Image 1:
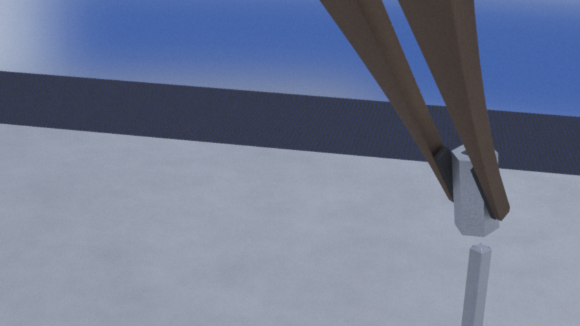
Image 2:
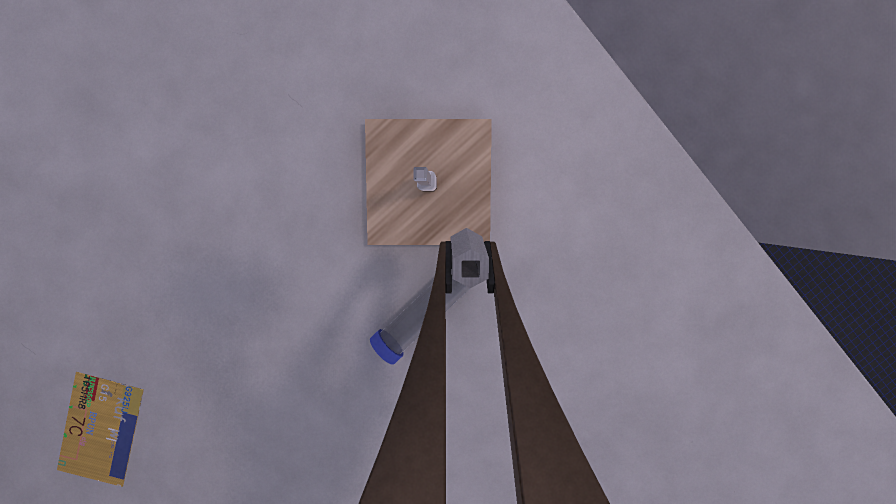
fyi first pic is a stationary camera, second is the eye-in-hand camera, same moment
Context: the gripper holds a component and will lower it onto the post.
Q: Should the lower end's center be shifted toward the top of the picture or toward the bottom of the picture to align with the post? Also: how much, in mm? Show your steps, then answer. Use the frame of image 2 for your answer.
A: Lower end at (466, 244), post at (420, 173)
Gap along the axis ≈ 22.6 mm
Pushed straight on, it lands at (463, 240)
Its miss has a component of 66.3 px toward the bottom of the picture
Scale that way ≈ 2.11 px/mm
Offset = 66.3 / 2.11 = 31.4 mm
Answer: Up, 31.4 mm
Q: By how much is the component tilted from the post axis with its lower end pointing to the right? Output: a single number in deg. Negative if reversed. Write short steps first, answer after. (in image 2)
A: Lower end at (466, 244)
20 mm back along its center line: (469, 260)
If it were straight, that would be at (468, 249)
The difference has a component of 0.6 px to the right
At about 2.6 px/mm, that's 0.6 / 2.6 = 0.2 mm
Its upper end leans asin(0.2 / 20) = 1° that way, so its lower end points to the left
Answer: -1
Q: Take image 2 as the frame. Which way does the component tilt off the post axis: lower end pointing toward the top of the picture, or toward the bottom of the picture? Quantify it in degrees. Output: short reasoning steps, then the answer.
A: Lower end at (466, 244)
20 mm back along its center line: (469, 260)
If it were straight, that would be at (468, 249)
The difference has a component of 10.9 px toward the bottom of the picture
At about 2.58 px/mm, that's 10.9 / 2.58 = 4.2 mm
Its upper end leans asin(4.2 / 20) = 12° that way, so its lower end points toward the top of the picture
Answer: Up, 12°
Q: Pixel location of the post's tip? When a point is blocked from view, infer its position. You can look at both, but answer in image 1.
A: (481, 245)
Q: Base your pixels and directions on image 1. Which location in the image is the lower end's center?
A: (476, 226)
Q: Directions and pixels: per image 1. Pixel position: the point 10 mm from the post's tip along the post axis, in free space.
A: (483, 222)
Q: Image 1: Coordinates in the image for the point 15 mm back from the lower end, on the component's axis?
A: (475, 188)
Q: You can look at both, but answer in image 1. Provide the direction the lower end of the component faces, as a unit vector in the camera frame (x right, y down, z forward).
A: [0.12, 0.89, 0.44]
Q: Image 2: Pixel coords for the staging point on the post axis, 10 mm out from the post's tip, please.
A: (418, 172)
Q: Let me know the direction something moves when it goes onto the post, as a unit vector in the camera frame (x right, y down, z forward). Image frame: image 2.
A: [0.00, -0.11, 0.99]
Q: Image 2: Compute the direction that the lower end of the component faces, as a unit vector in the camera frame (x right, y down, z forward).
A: [-0.01, -0.32, 0.95]
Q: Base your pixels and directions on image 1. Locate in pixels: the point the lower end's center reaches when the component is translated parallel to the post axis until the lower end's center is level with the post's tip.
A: (470, 285)
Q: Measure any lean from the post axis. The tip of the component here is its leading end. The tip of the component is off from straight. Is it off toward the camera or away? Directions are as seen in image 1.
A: away
